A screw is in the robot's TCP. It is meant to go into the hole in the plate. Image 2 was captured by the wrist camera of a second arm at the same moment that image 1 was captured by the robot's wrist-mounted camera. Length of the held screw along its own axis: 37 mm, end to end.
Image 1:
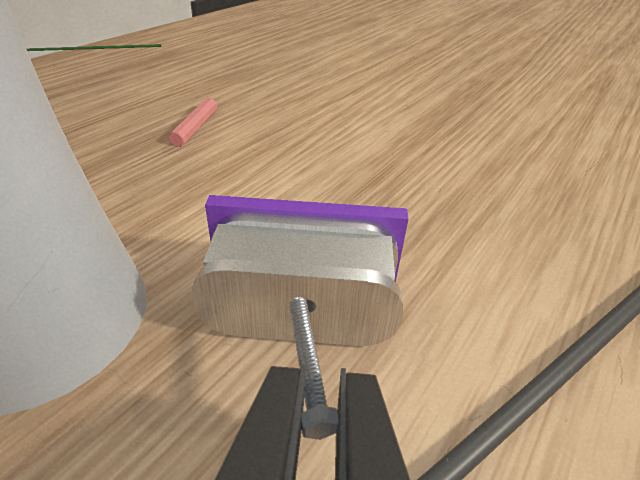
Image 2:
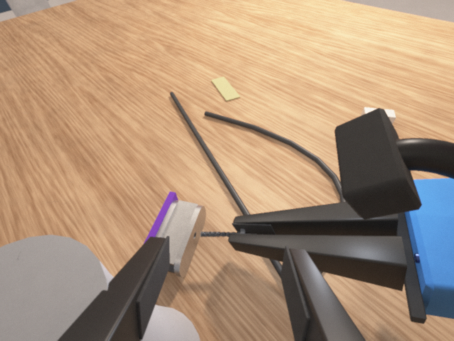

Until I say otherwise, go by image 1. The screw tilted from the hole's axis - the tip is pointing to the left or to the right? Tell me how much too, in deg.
14° left
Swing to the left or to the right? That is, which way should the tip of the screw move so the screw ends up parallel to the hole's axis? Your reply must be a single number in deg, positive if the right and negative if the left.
14
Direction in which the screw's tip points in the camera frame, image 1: [-0.16, -0.64, 0.75]
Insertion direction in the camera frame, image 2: [-0.96, -0.17, 0.23]
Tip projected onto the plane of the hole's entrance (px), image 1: [300, 283]
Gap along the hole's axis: 7.4 mm
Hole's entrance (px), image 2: [195, 235]
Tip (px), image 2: [200, 234]
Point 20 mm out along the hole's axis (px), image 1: [299, 362]
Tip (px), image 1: [297, 302]
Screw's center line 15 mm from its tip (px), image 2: [218, 234]
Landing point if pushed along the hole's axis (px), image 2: [192, 232]
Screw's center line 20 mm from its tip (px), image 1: [308, 364]
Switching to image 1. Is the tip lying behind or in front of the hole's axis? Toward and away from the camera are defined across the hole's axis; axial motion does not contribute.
In front
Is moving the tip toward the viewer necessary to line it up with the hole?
No
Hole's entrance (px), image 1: [306, 306]
